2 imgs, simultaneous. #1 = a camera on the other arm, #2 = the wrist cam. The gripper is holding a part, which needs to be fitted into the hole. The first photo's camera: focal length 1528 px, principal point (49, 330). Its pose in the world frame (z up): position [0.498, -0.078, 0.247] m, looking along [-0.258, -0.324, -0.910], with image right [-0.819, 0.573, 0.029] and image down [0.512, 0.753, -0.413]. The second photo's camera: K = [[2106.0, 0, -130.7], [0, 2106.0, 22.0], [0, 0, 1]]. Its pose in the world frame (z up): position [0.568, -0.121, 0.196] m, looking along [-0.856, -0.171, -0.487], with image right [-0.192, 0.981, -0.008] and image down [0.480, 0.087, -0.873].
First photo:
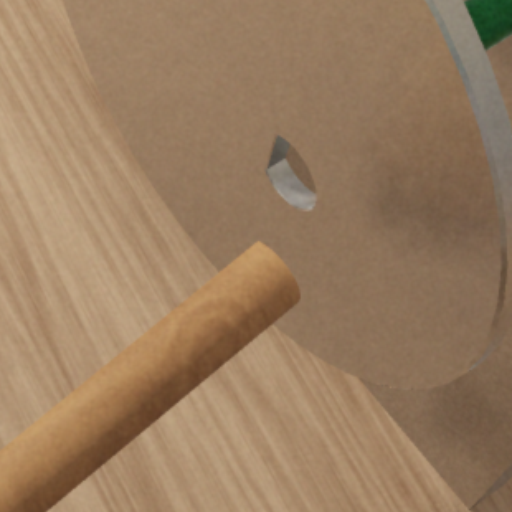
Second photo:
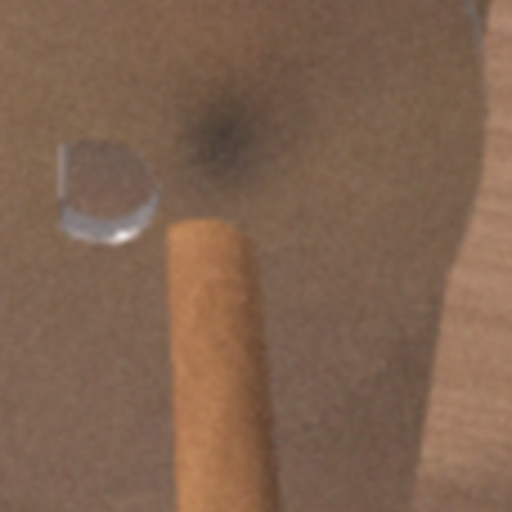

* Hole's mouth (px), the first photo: (287, 172)
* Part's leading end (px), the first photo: (271, 271)
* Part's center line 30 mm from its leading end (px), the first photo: (60, 445)
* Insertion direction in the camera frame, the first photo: [0.82, -0.51, 0.26]
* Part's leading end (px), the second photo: (201, 264)
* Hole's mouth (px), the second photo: (97, 190)
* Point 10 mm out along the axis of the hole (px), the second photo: (85, 261)
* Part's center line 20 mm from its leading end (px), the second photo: (212, 446)
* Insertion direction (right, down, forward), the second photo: [0.19, -0.48, 0.86]
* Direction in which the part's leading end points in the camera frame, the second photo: [0.09, -0.53, 0.84]
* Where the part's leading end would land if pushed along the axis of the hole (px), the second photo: (207, 197)
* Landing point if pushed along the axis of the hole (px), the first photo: (338, 229)
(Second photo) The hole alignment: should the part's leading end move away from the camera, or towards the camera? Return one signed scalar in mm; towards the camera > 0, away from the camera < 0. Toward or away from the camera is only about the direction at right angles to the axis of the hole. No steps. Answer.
-0.9
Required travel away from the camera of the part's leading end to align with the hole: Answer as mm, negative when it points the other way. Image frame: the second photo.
0.9
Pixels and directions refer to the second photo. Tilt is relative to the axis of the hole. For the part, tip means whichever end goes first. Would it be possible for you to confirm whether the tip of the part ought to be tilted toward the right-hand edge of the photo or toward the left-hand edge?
It ought to be tilted toward the right-hand edge.
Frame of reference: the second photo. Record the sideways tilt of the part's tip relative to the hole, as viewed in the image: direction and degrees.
Left, 6°
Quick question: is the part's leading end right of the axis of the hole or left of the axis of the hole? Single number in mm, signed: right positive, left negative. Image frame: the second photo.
8.9
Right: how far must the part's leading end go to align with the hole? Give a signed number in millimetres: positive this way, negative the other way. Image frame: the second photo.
-8.9
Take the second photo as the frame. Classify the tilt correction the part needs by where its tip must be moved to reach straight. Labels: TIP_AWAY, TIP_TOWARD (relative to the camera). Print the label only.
TIP_AWAY
